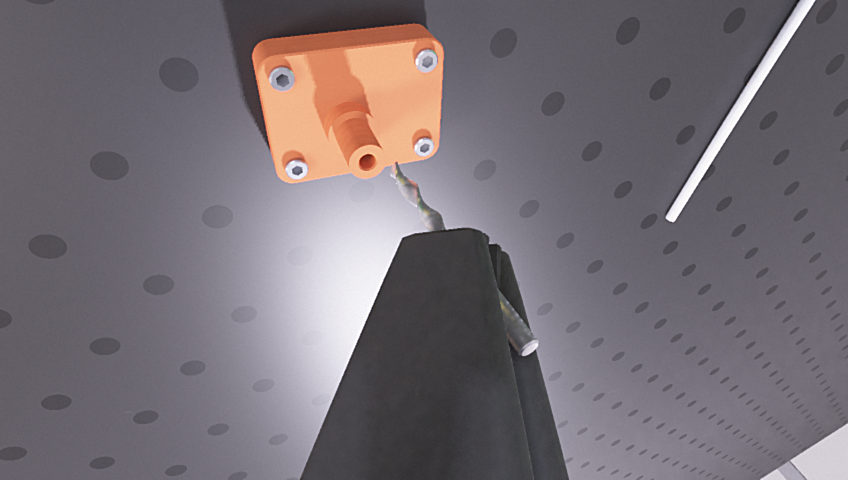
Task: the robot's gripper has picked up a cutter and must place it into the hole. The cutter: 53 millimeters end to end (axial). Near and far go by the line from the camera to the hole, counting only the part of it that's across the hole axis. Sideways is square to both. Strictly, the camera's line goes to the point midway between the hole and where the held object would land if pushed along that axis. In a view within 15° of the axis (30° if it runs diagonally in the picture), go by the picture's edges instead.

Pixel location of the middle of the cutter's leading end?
(394, 168)

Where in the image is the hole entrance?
(367, 162)

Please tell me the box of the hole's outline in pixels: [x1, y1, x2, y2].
[359, 154, 376, 169]

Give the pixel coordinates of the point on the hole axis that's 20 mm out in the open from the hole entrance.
(392, 209)

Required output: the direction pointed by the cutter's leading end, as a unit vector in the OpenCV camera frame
[-0.48, -0.67, 0.57]

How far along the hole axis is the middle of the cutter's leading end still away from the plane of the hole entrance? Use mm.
12 mm

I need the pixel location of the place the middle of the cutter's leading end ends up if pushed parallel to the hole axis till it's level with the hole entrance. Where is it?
(378, 142)

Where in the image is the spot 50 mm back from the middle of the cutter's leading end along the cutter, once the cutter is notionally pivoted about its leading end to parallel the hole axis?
(488, 332)

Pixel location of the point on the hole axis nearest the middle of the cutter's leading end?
(382, 189)

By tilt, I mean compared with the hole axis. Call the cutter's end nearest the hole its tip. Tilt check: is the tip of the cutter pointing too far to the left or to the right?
left

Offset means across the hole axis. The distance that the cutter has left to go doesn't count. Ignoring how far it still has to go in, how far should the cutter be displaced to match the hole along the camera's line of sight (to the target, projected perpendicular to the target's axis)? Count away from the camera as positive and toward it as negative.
+4 mm

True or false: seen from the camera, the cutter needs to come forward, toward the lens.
False

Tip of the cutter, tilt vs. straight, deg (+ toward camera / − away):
9°

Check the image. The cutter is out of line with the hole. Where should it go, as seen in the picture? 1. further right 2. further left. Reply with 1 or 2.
2

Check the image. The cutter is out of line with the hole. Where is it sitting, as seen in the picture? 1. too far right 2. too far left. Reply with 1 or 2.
1
